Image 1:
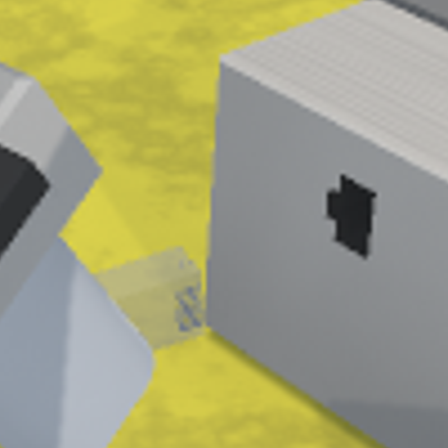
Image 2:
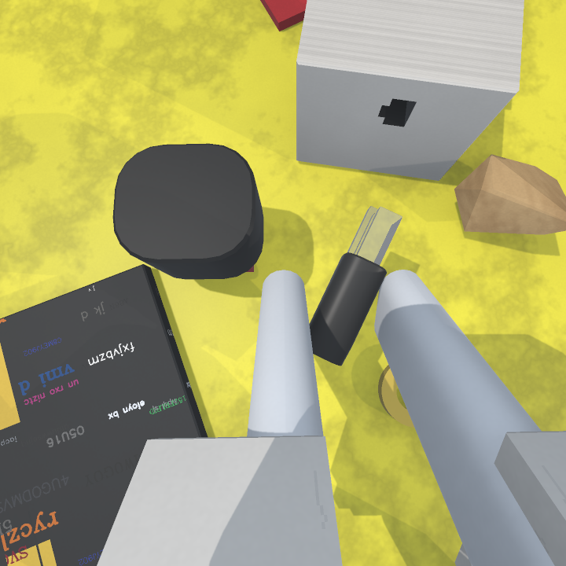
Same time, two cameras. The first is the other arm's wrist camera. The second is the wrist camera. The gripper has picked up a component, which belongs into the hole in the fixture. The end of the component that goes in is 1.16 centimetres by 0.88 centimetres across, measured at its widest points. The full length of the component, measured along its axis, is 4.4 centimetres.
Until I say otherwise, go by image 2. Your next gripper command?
Swing the component's tail end 18° right and 4° towards the camera, pivoting on its tip. Then slide it straight in.

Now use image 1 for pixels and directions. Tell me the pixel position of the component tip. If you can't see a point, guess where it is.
(193,290)

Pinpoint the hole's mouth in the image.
(354,217)

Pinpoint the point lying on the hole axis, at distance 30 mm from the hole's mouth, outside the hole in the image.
(208,284)

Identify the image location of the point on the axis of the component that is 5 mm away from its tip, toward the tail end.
(161,300)

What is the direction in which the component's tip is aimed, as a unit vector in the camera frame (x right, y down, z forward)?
[0.94, -0.28, 0.22]

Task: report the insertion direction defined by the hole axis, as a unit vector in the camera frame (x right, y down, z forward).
[0.81, -0.30, 0.51]

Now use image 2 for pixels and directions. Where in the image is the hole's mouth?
(398,113)

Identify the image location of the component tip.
(386,215)

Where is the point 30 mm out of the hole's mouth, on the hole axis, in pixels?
(387,206)

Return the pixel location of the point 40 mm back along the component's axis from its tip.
(326,341)

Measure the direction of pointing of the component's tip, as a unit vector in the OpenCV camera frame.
[0.43, -0.90, 0.02]

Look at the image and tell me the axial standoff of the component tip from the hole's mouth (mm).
32.9 mm

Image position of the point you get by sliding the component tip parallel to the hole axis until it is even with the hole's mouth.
(398,113)

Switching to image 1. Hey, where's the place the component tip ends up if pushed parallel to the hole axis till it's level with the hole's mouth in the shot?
(354,216)

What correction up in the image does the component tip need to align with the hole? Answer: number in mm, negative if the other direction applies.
-0.1

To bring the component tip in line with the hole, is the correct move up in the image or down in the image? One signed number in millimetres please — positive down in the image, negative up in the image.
0.1
